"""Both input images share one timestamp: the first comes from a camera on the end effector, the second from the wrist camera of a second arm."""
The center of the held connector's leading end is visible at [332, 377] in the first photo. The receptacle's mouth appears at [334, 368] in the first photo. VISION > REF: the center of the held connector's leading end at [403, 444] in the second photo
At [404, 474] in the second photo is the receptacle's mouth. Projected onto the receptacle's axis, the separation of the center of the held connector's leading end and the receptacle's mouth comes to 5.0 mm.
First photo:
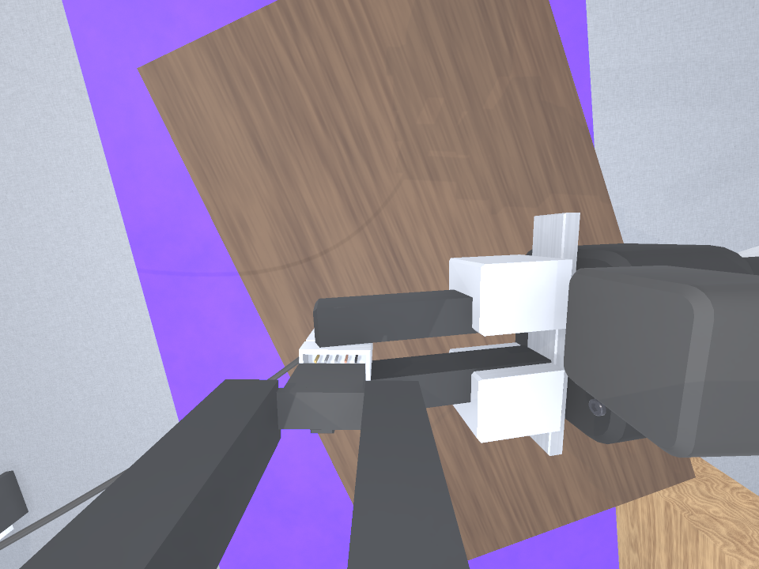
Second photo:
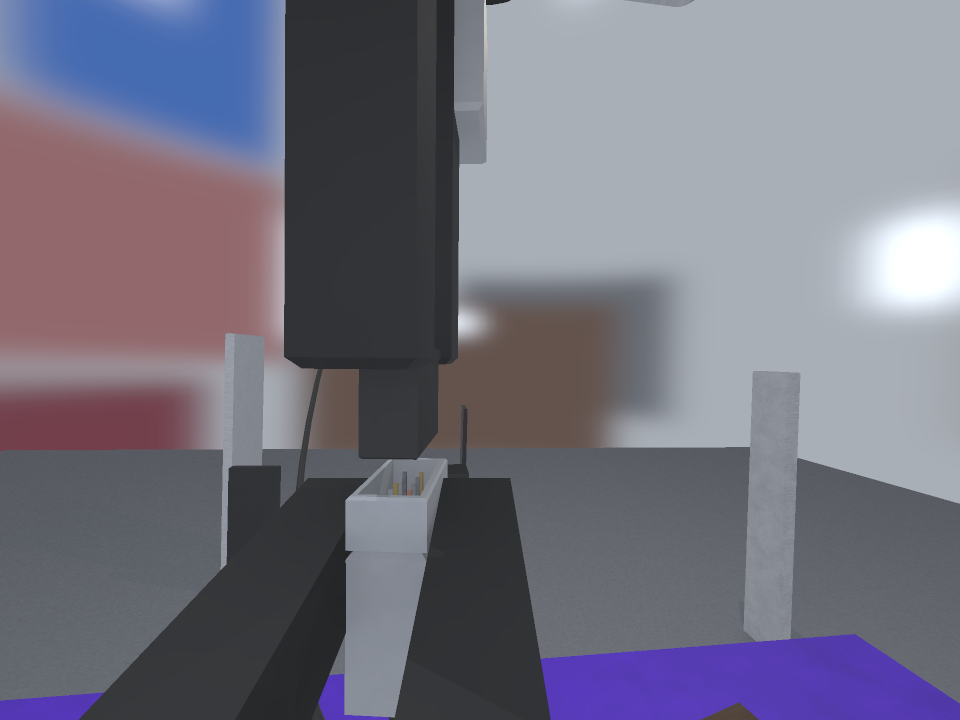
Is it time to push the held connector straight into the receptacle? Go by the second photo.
Yes. It's lined up and straight, so guide it straight in.
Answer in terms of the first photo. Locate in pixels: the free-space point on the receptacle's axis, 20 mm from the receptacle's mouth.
[321, 408]
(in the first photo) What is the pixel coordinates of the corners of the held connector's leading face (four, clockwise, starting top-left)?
[299, 362], [365, 363], [365, 391], [300, 391]
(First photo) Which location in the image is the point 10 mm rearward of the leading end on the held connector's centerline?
[326, 396]
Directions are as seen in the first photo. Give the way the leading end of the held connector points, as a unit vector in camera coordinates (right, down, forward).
[0.00, -0.16, 0.99]
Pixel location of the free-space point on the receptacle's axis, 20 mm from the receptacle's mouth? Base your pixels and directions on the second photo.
[405, 353]
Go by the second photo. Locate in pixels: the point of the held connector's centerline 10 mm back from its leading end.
[404, 384]
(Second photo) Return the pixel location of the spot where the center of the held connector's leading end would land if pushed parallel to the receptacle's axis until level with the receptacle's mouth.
[403, 474]
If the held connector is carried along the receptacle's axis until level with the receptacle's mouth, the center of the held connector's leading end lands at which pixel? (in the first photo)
[335, 369]
